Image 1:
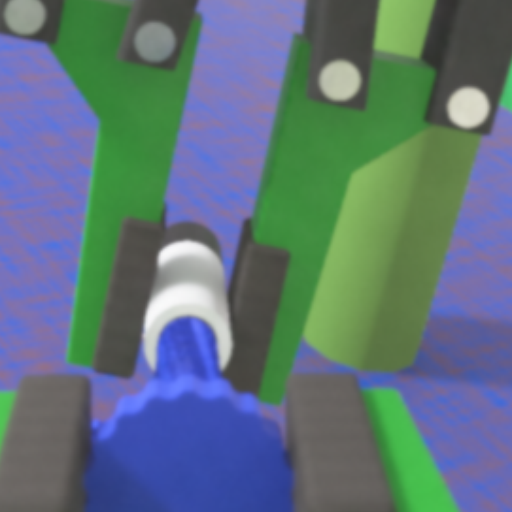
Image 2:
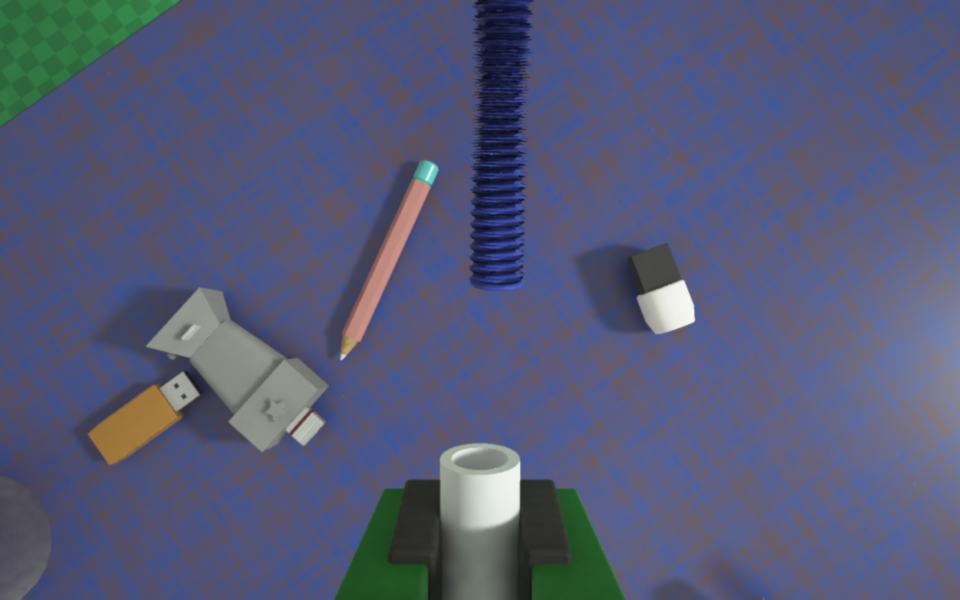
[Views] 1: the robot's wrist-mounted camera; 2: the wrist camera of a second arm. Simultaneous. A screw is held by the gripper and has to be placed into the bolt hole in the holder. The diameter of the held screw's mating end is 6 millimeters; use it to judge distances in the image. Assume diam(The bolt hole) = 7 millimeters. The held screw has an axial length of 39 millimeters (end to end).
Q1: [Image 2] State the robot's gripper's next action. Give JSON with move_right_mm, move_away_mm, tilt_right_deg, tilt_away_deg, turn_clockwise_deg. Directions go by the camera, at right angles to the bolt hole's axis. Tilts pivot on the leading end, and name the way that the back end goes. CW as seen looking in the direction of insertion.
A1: {"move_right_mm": -1.8, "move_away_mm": 7.7, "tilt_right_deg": -1, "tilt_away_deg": 5, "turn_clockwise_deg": 0}
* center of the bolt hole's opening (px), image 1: (187, 344)
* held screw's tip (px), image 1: (187, 346)
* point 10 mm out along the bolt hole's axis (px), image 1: (188, 376)
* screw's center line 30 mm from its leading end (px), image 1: (188, 450)
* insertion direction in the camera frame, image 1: [0.00, -0.13, 0.99]
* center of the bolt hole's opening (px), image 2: (479, 458)
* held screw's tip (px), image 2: (496, 284)
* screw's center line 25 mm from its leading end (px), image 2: (502, 37)
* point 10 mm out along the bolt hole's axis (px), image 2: (479, 380)
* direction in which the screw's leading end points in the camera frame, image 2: [-0.02, 0.96, 0.26]
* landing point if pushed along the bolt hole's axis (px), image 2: (495, 485)
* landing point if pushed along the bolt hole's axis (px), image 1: (186, 277)
